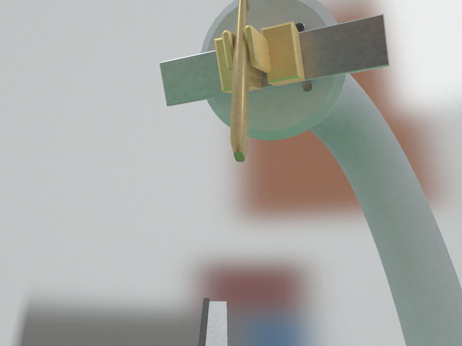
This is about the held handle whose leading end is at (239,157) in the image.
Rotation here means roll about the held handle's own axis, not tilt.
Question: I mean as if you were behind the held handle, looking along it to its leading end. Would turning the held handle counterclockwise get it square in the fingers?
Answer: No
